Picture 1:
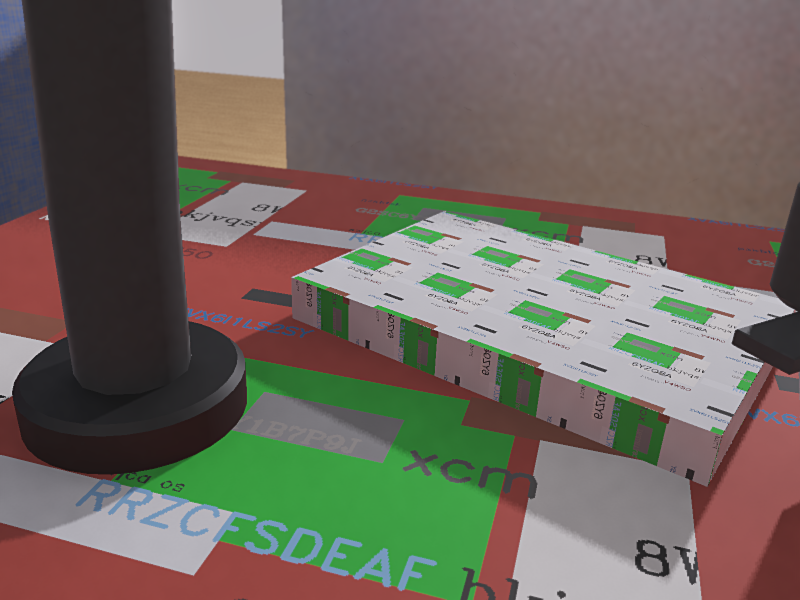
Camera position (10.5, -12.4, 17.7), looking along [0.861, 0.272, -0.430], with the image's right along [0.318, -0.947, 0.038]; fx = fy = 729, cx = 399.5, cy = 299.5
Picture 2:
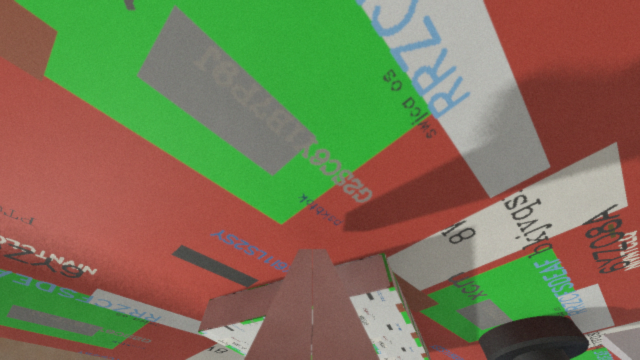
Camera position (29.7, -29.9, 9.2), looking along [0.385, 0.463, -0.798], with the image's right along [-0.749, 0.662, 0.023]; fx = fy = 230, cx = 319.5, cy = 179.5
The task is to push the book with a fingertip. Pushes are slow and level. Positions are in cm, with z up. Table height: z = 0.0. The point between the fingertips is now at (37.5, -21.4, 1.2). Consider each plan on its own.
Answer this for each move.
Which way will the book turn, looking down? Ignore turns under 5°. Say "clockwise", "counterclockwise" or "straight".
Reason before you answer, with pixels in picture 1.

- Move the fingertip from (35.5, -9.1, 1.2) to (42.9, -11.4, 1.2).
Center of mass: (539, 310)
Path: (502, 407) to (580, 337)
Looking along the push, its line passes 2.9 cm right of the center of mass.
Pushing on the right turns it counterclockwise.
Answer: counterclockwise

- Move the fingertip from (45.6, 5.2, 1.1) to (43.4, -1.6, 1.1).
Center of mass: (539, 310)
Path: (291, 265) to (391, 300)
Looking along the push, its line passes 4.0 cm right of the center of mass.
Pushing on the right turns it counterclockwise.
Answer: counterclockwise
